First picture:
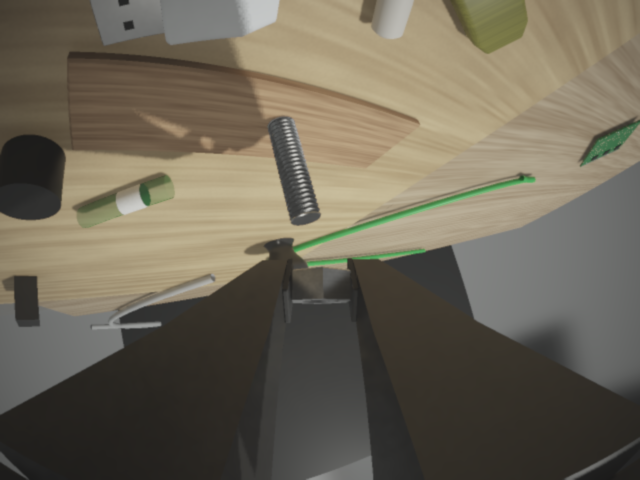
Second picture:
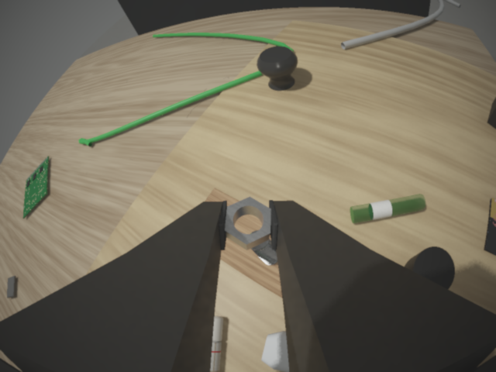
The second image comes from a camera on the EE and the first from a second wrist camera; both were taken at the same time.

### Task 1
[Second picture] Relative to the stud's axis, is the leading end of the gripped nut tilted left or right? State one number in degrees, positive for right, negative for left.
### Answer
-14
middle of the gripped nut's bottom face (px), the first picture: (320, 272)
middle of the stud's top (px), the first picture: (306, 219)
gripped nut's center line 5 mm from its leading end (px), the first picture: (320, 293)
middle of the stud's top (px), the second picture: (257, 239)
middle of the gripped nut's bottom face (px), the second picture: (248, 227)
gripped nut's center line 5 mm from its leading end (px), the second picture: (248, 221)
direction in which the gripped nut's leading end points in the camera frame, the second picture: [0.02, 0.50, 0.87]
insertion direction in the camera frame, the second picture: [0.26, 0.48, 0.84]
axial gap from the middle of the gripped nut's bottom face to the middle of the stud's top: 13.2 mm
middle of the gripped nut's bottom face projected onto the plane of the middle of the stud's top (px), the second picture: (257, 239)
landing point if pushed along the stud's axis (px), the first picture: (306, 220)

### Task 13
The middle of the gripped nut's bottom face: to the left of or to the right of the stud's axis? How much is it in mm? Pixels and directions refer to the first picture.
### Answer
right, 0.1 mm
